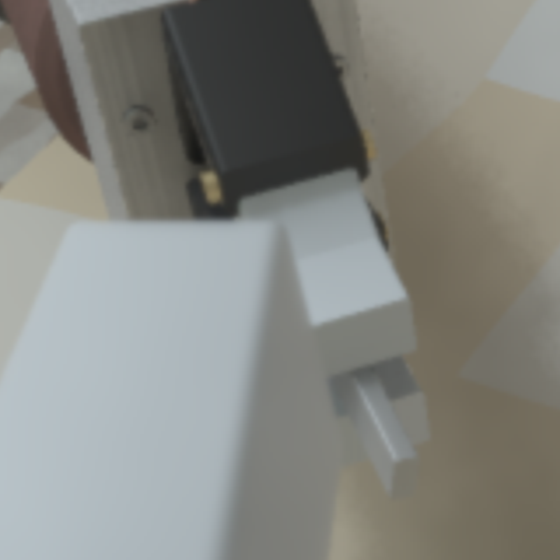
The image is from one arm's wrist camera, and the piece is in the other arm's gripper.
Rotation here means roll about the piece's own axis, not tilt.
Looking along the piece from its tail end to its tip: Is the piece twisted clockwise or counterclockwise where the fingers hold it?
Counterclockwise
